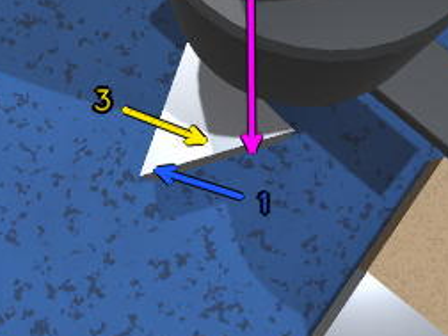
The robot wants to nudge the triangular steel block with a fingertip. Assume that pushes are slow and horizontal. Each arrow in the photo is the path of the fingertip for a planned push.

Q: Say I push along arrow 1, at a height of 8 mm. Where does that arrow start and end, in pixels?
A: From [240, 196] to [158, 170]

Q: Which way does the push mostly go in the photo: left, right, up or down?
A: left

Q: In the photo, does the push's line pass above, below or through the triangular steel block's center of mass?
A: Below it

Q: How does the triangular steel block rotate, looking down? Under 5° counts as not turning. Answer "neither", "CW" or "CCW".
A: CW
